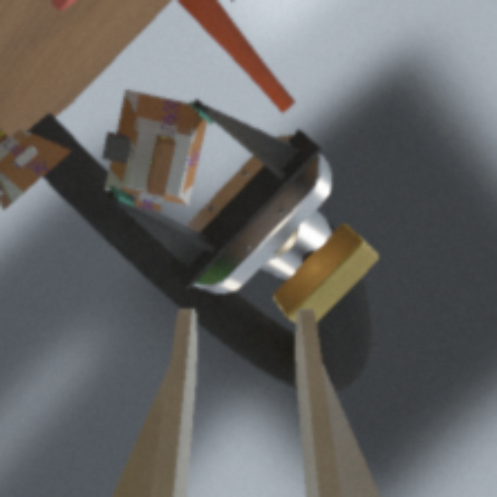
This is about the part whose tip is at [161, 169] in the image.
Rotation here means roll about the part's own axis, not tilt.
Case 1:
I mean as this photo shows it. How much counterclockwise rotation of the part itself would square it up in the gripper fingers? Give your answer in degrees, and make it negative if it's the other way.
-31
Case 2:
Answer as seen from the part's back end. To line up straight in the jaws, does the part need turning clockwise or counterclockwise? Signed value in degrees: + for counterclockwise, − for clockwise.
+31
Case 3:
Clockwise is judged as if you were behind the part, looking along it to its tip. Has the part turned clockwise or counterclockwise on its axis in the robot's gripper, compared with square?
Clockwise
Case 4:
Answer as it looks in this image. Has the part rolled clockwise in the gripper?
No
